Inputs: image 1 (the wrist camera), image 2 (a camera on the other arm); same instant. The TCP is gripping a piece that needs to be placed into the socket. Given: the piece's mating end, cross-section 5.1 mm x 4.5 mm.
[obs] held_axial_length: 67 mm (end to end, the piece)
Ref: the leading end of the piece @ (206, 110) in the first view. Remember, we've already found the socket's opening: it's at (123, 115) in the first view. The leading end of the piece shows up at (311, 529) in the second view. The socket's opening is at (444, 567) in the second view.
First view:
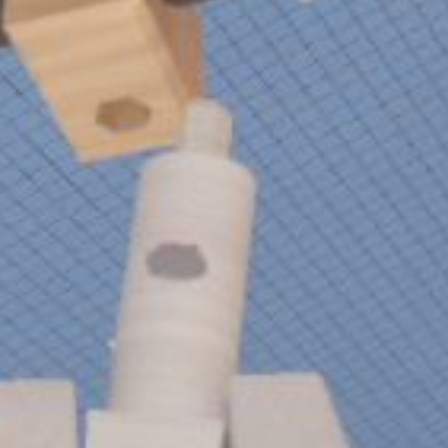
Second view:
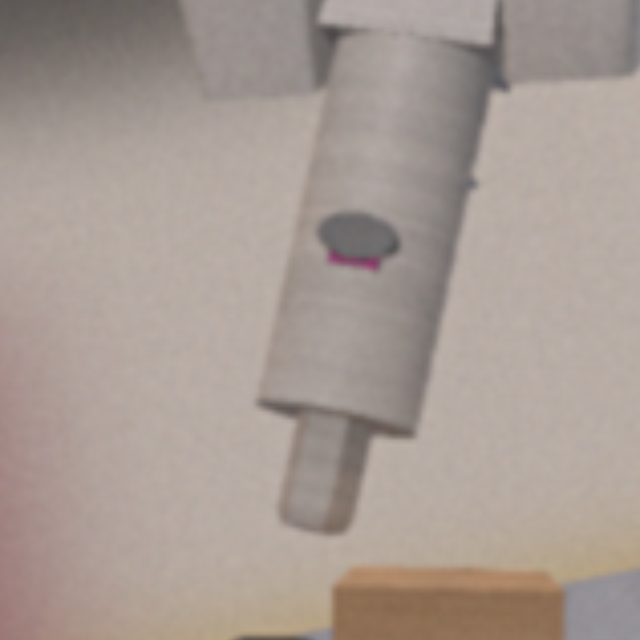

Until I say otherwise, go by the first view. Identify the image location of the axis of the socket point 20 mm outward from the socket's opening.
(126, 292)
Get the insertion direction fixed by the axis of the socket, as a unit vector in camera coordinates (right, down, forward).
[0.00, -0.71, 0.71]
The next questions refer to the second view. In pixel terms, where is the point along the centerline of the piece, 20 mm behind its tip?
(376, 234)
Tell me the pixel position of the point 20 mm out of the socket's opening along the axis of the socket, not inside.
(450, 262)
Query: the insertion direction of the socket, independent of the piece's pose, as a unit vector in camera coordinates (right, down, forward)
[-0.03, 1.00, -0.04]
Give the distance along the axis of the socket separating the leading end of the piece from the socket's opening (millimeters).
2.3 mm
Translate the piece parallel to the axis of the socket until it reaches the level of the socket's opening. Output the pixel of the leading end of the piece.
(311, 564)
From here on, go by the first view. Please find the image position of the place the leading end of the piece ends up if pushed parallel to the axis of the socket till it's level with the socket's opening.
(205, 91)
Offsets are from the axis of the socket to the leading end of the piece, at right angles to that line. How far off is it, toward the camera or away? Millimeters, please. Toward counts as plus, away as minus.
+3.2 mm
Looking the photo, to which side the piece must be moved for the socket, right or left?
Left
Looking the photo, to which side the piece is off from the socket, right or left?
Right
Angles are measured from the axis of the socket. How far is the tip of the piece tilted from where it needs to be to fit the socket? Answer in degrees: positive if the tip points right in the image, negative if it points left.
+9°
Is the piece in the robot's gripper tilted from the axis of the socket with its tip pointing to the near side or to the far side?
Near side
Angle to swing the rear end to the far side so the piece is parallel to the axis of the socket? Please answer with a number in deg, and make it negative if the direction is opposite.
-7
